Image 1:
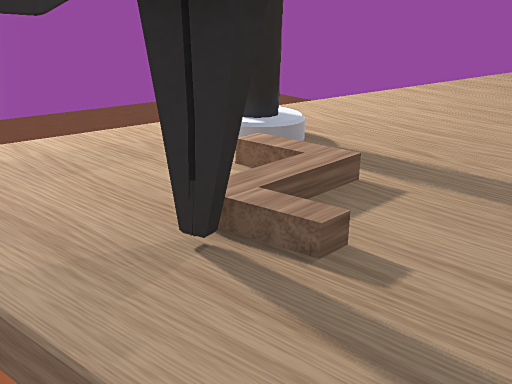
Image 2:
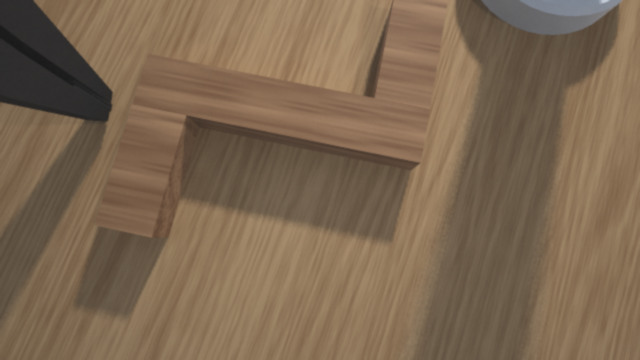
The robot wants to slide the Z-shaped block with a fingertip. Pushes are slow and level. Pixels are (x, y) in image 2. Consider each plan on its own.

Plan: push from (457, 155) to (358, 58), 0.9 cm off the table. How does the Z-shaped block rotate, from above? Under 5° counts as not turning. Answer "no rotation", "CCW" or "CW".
CCW

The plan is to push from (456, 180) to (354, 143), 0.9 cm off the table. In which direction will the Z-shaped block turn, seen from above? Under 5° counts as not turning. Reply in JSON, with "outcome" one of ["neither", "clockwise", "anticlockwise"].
{"outcome": "neither"}

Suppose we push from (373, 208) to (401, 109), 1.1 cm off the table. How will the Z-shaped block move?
It slides, and turns counterclockwise by about 20° (seen from above).

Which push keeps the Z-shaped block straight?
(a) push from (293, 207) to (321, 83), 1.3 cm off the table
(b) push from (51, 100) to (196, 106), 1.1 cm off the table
(b)

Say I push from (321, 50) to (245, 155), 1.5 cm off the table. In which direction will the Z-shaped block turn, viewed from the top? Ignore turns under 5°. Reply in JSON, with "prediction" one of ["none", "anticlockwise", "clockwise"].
{"prediction": "none"}

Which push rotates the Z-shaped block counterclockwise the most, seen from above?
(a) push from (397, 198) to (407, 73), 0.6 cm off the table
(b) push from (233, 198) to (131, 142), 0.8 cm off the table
(a)
